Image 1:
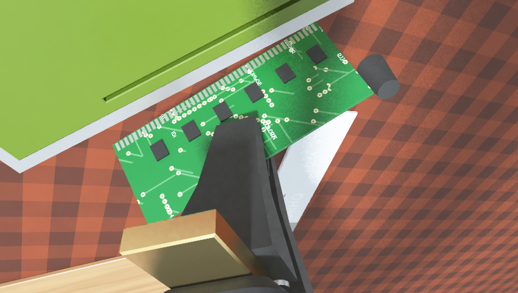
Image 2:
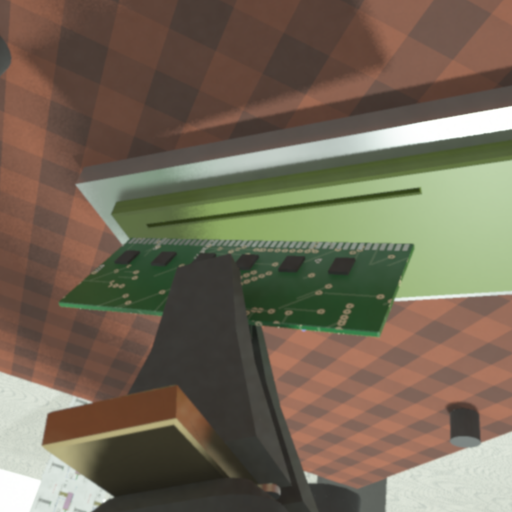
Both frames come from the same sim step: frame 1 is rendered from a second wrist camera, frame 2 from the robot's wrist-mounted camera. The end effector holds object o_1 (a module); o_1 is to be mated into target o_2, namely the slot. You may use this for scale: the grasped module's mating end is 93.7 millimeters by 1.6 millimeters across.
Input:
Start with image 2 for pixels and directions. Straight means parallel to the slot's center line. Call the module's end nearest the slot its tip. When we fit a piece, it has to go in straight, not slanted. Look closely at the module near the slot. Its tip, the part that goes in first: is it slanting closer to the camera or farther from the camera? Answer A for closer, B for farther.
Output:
B

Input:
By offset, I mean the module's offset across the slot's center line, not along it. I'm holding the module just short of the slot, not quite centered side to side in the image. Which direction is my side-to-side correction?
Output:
Rightward.

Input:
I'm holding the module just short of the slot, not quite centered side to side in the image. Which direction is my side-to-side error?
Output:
Leftward.

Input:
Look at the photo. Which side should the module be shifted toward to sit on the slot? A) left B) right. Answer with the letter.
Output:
B

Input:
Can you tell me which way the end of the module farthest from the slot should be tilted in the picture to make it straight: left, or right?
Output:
Right

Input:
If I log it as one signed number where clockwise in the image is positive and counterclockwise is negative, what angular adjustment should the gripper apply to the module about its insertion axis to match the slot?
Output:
-2°

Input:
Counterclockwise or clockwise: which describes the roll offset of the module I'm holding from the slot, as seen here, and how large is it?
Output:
Clockwise, 2°.

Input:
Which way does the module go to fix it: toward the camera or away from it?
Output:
Away from the camera, 4.5 mm.

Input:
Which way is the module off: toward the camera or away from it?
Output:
Toward the camera, 4.5 mm.

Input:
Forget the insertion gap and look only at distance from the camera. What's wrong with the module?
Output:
Too close to the camera.
